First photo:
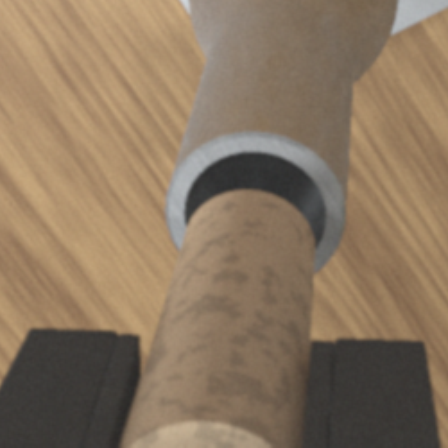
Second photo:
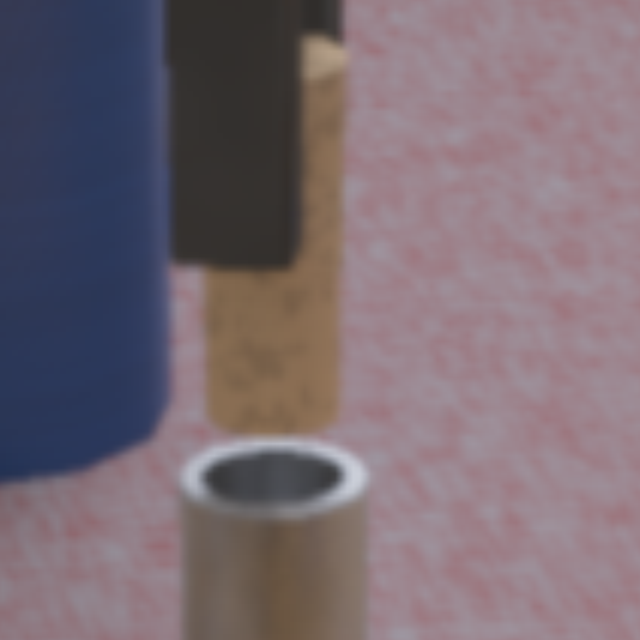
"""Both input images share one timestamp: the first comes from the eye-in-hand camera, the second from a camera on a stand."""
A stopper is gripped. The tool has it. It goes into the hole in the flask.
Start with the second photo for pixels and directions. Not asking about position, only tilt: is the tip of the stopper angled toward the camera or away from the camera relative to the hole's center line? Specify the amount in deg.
0 deg
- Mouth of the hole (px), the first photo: [255, 215]
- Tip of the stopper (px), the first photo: [249, 248]
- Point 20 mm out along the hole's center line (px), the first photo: [235, 328]
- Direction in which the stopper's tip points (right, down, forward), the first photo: [0.03, -0.33, 0.94]
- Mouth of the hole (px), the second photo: [273, 476]
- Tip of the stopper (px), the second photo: [273, 414]
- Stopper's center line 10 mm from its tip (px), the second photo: [272, 318]
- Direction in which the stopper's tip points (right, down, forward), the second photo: [0.05, 0.90, 0.43]
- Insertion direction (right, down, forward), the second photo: [0.05, 0.90, 0.43]
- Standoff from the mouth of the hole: 6.5 mm
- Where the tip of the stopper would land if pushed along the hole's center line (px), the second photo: [273, 475]
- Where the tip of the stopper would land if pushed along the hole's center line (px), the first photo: [255, 215]
